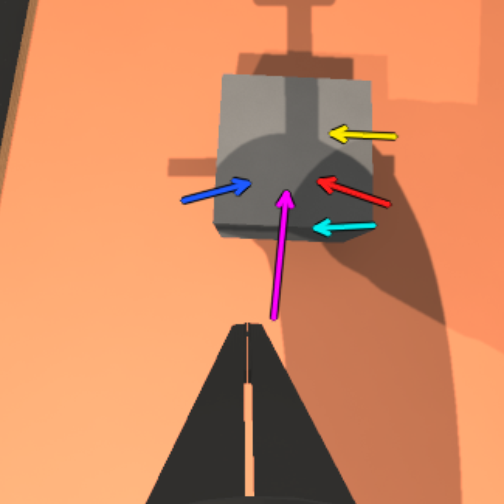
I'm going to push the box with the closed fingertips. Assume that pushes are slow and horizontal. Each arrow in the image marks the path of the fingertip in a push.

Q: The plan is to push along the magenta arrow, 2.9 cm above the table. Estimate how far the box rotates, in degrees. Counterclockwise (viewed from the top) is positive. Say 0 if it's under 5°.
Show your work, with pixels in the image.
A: The push goes from (273, 318) to (286, 193).
In the image, it goes mostly up.
The center of mass is at (288, 167). Projected to the push's height, it's at (287, 171).
The push's line passes through the center of mass.
Pushing up, through the center of mass, slides it with almost no turn.
Answer: 0
